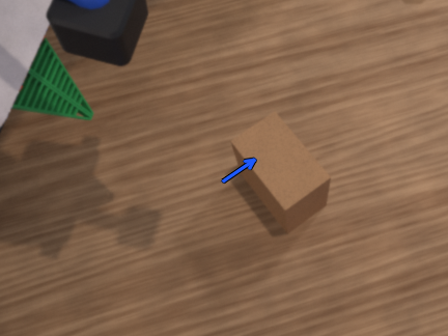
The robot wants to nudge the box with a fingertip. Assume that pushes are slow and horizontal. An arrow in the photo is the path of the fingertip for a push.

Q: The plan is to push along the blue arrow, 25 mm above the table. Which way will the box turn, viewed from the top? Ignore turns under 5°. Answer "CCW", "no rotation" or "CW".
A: CW
